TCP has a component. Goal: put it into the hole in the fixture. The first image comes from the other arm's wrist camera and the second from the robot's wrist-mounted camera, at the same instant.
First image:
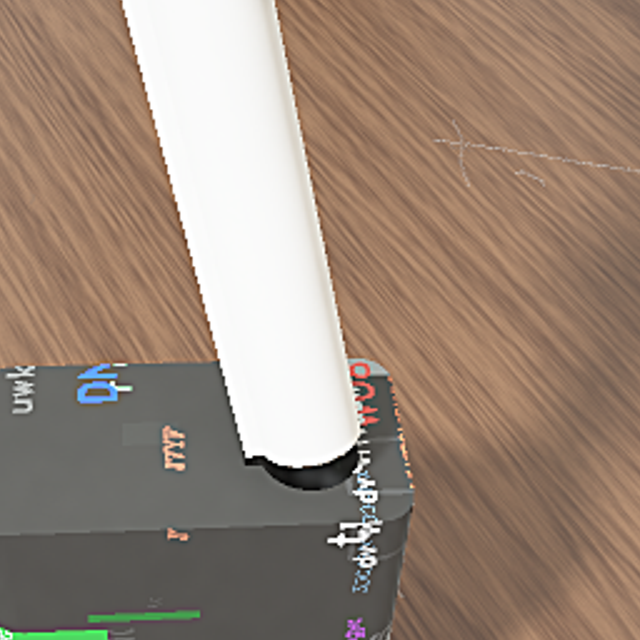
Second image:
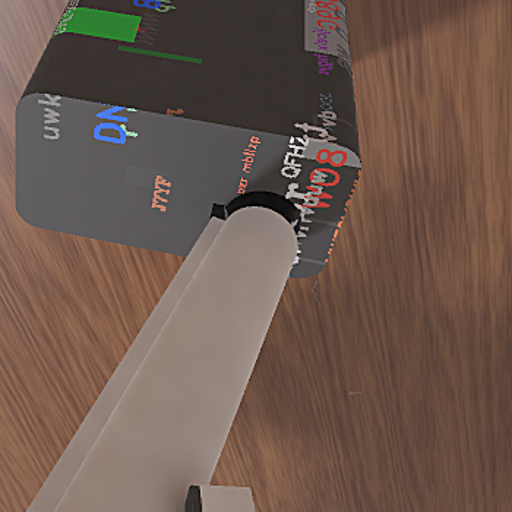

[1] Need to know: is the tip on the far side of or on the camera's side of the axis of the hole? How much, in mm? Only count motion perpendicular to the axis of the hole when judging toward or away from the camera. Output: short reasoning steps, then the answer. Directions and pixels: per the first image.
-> The first image: tip at x=311, y=440, hole at x=309, y=453
The second image: tip at x=259, y=240, hole at x=261, y=220
Let g be the gap along the axis, d the offset away from the first image's camera, and s the offset to the right in the first image
s ≈ 0.1 mm
In the first image it looks 1.5 mm out along the axis: 0.7 g + 0.71 d = 1.5
In the second image it looks 3.0 mm out along the axis: 0.67 g - 0.7 d + 0.23 s = 3.0
Solving: g = 3.3 mm, d = -1.1 mm
Answer: 1.1 mm to the camera's side

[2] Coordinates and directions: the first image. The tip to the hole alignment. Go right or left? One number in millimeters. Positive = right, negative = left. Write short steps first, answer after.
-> Tip at x=311, y=440, hole at x=309, y=453
Gap along the axis ≈ 3.3 mm
Pushed straight in, it lands at x=310, y=460
Its miss has a component of 1.1 px right
Scale that way ≈ 8.56 px/mm
Offset = 1.1 / 8.56 = 0.1 mm
Answer: -0.1

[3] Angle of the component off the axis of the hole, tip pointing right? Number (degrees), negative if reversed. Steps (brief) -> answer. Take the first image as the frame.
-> Tip at x=311, y=440
30 mm back along its center line: x=254, y=194
If it were straight, that would be at x=329, y=221
The difference has a component of 78.6 px left
At about 10.11 px/mm, that's 78.6 / 10.11 = 7.8 mm
Its rear end leans asin(7.8 / 30) = 15° that way, so its tip points right
Answer: 15

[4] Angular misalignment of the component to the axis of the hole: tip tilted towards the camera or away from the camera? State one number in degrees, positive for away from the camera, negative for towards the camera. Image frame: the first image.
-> -11
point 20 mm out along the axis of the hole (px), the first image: x=320, y=320
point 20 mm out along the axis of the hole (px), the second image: x=256, y=321
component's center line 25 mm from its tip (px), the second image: x=215, y=331
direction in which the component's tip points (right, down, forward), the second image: [0.40, -0.37, 0.84]
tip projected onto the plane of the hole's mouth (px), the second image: x=260, y=225

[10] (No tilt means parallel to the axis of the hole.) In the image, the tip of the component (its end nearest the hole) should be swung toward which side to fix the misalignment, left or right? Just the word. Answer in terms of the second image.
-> left

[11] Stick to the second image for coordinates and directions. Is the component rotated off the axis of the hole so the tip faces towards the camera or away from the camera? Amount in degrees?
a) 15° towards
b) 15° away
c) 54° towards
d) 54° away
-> b
